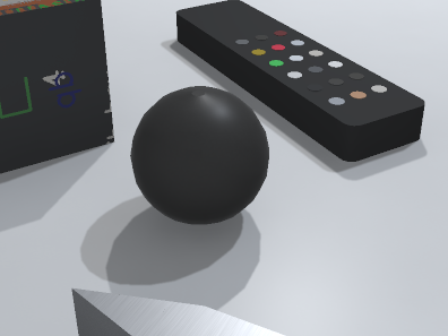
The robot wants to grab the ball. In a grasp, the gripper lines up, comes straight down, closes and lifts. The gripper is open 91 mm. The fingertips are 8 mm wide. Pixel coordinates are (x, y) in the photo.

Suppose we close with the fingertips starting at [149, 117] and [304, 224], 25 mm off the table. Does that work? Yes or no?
Yes
